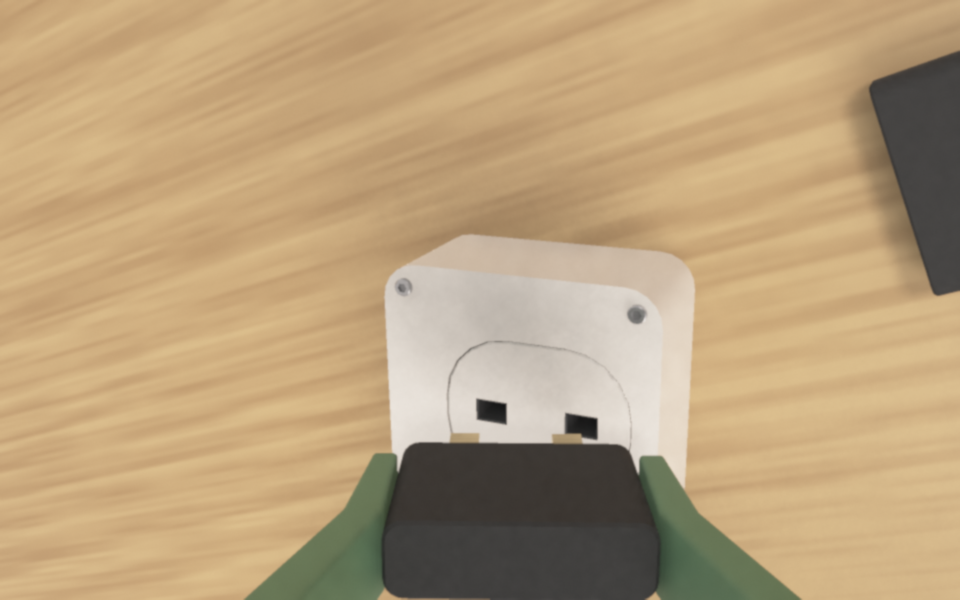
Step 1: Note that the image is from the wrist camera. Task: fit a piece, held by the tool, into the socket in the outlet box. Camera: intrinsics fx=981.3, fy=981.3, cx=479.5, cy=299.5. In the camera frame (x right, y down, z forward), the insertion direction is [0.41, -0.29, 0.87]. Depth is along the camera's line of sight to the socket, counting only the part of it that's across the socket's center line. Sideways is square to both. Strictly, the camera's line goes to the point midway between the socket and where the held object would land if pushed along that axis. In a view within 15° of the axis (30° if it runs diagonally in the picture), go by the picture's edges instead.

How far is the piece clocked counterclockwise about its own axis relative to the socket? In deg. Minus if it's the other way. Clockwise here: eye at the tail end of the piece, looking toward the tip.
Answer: 0
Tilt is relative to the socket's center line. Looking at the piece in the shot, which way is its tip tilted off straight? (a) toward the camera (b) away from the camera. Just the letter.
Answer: b
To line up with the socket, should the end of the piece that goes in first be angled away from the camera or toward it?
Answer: toward
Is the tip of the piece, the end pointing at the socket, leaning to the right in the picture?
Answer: No
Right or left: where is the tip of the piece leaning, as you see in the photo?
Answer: left
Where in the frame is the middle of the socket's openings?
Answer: [535, 418]
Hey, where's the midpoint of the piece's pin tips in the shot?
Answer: [515, 441]
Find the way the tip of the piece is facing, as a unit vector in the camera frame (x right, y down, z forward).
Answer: [0.02, -0.22, 0.97]
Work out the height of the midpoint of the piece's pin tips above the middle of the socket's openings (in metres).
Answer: 0.013 m
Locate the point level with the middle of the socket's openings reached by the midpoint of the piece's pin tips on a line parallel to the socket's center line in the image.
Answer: [535, 418]
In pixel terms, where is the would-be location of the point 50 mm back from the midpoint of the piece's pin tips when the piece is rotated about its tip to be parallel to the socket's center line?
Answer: [408, 558]
